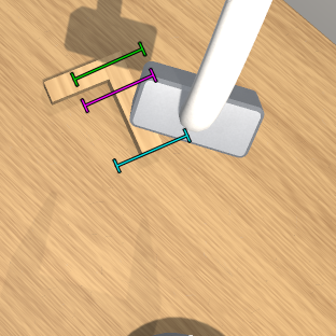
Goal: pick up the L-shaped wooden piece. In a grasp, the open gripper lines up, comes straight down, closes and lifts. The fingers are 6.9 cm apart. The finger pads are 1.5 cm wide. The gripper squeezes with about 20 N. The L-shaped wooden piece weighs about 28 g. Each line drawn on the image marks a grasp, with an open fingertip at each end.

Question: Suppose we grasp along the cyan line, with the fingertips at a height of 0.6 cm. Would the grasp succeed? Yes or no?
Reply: Yes
